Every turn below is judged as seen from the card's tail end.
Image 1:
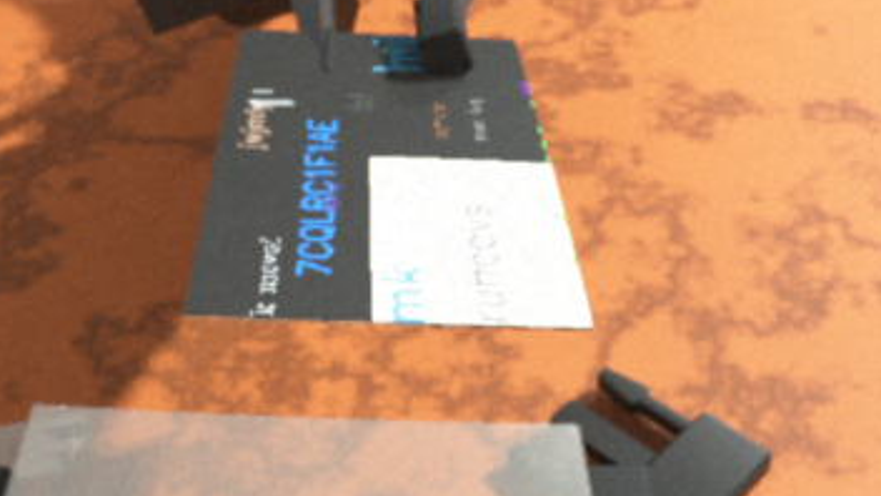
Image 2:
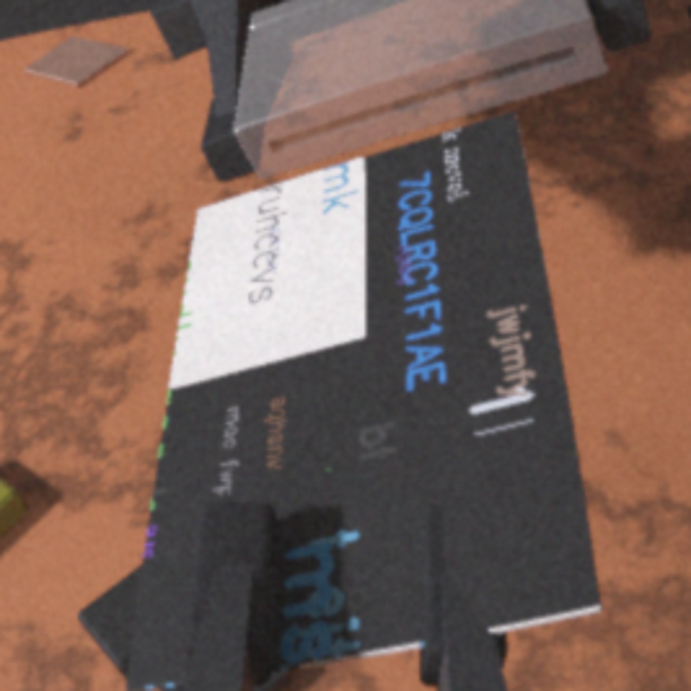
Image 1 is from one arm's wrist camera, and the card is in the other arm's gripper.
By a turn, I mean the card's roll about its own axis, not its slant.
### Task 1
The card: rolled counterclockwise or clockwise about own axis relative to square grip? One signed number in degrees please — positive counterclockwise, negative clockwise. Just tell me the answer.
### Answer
22
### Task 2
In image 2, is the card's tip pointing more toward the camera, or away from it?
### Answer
away
